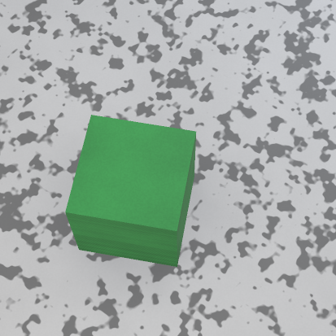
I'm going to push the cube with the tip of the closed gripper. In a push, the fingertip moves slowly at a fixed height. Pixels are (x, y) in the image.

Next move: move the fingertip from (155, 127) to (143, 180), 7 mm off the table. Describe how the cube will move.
It slides along with almost no turn.
